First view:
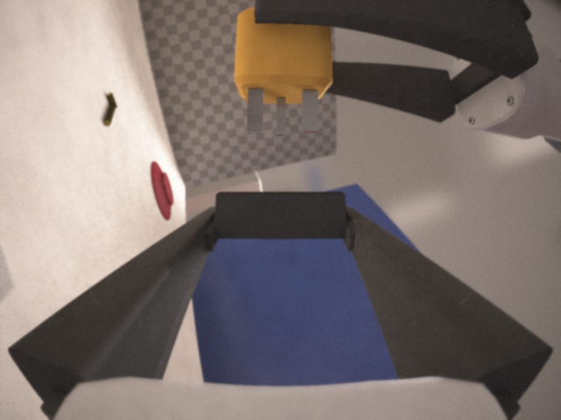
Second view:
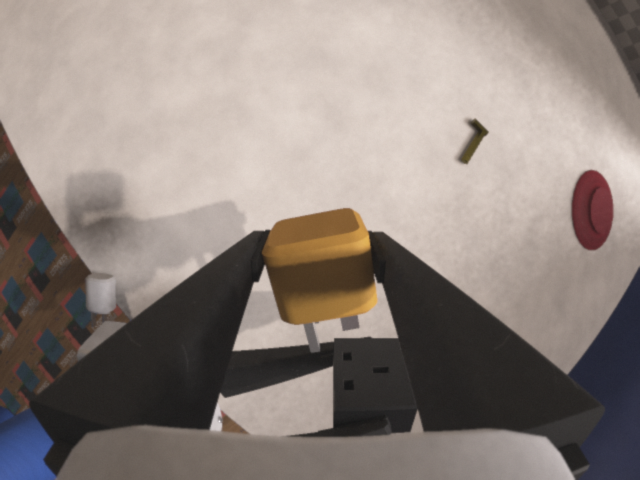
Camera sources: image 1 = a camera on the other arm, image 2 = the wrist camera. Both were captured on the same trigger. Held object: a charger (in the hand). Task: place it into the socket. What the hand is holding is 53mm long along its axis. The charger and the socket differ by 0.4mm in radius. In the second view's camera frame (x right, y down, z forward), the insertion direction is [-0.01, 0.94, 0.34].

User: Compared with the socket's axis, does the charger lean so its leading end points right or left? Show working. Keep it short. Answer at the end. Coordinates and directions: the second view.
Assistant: Leading end at (335, 330)
50 mm back along its center line: (314, 231)
If it were straight, that would be at (339, 229)
The difference has a component of 24.0 px left
At about 2.45 px/mm, that's 24.0 / 2.45 = 9.8 mm
Its back end leans asin(9.8 / 50) = 11° that way, so its leading end points right
So: right

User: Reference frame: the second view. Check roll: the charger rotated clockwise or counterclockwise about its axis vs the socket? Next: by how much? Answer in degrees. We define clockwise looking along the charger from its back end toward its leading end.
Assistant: 3° counterclockwise

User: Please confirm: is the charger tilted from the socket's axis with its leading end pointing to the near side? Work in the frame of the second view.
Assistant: no

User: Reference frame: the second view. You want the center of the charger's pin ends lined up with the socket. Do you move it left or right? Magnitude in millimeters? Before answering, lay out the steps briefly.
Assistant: Leading end at (335, 330), socket at (366, 369)
Gap along the axis ≈ 24.8 mm
Pushed straight in, it lands at (333, 368)
Its miss has a component of 33.1 px left
Scale that way ≈ 1.95 px/mm
Offset = 33.1 / 1.95 = 17.0 mm
So: 17.0 mm right
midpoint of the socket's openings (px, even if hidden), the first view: (281, 195)
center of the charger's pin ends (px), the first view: (281, 134)
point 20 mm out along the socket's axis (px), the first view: (281, 154)
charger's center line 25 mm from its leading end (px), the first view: (282, 80)
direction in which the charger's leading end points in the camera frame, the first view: [-0.01, 0.99, 0.15]
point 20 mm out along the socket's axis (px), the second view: (370, 339)
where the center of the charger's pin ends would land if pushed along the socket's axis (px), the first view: (281, 191)

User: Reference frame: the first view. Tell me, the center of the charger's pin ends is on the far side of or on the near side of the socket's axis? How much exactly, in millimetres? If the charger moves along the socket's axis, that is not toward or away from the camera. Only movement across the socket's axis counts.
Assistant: 17.0 mm to the near side
